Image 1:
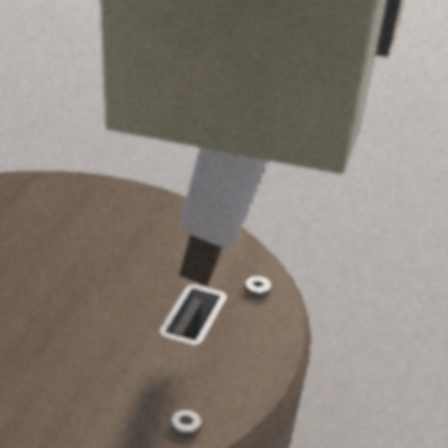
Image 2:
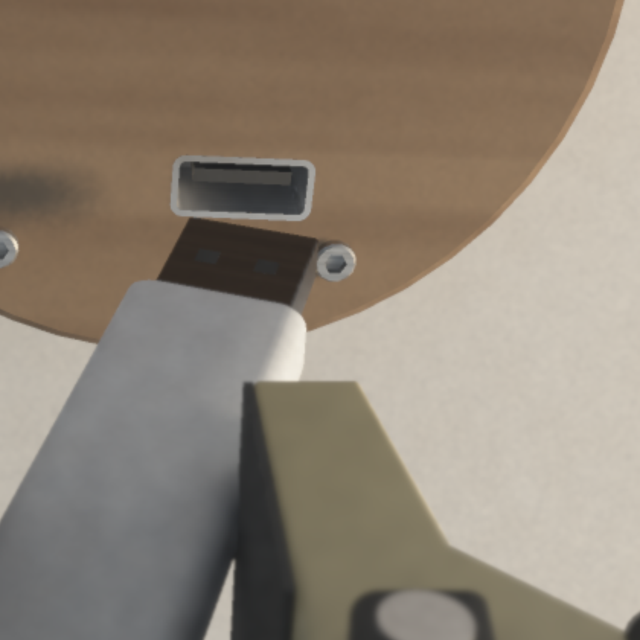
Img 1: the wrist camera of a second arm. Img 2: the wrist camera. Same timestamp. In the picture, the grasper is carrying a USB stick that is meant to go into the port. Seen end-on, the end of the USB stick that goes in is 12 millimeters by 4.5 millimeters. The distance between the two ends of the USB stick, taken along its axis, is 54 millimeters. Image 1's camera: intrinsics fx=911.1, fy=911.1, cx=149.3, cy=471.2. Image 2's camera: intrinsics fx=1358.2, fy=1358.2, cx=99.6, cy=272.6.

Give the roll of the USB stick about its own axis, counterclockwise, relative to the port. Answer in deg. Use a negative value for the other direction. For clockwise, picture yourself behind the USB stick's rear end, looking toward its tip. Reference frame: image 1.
3
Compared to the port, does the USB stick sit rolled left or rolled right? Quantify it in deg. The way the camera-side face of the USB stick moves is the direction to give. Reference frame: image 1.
Right, 3°
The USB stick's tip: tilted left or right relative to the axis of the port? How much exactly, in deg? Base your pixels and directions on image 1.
Left, 7°
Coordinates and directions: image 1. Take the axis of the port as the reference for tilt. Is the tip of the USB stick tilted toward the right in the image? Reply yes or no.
no
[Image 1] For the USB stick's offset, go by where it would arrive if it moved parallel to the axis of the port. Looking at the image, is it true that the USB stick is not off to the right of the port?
No
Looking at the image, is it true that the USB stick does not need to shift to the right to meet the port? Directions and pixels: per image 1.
Yes
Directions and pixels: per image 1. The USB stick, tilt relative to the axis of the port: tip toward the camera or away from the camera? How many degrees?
Away, 22°
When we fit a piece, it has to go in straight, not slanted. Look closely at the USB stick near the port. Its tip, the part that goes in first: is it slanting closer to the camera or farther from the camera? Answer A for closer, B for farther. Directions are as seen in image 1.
B
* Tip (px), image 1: [206, 249]
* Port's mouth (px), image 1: [193, 313]
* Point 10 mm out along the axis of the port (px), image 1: [199, 257]
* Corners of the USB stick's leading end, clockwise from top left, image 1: [205, 212], [234, 223], [207, 288], [177, 276]
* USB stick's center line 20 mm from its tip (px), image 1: [235, 156]
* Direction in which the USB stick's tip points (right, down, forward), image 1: [-0.12, 0.34, 0.93]
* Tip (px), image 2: [252, 246]
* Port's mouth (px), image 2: [242, 188]
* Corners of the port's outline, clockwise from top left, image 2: [179, 160], [309, 166], [303, 215], [176, 209]
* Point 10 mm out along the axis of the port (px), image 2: [252, 229]
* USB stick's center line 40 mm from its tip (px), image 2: [104, 570]
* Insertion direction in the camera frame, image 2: [0.00, -0.43, 0.90]
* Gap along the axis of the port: 11.7 mm
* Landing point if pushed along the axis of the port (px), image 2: [240, 197]
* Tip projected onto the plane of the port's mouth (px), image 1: [199, 315]
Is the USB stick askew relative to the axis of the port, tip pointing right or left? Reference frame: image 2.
Right
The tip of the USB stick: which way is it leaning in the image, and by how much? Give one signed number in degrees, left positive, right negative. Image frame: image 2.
-22°
